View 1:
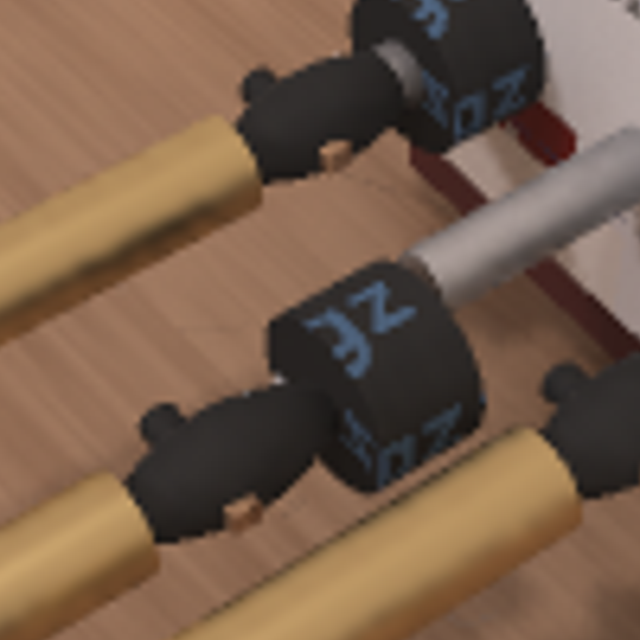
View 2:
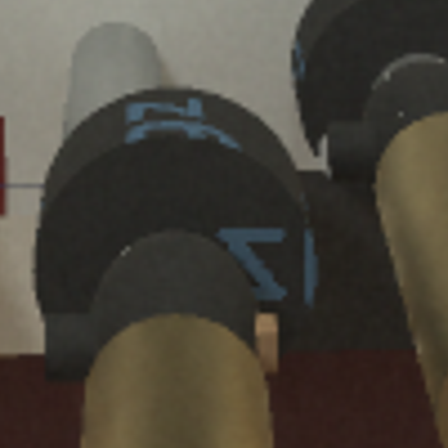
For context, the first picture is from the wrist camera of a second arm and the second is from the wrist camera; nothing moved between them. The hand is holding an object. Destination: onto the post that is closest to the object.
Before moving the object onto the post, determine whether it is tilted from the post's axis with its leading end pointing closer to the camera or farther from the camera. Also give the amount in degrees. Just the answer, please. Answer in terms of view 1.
0°
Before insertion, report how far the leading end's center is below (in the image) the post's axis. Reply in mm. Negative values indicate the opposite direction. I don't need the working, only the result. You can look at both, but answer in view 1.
4.5
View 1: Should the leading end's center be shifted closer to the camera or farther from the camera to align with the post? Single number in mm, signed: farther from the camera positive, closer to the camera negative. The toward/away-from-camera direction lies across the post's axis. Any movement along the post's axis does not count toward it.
0.3
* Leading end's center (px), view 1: (424,346)
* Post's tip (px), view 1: (420,286)
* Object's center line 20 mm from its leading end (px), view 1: (227,462)
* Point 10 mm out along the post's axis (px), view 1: (325,341)
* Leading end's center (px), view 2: (172,213)
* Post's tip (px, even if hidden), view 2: (109,169)
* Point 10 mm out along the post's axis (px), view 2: (106,220)
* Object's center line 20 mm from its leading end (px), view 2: (175,331)
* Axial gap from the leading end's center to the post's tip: 2.6 mm
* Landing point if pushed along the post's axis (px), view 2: (172,200)
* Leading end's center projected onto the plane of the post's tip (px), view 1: (449,331)
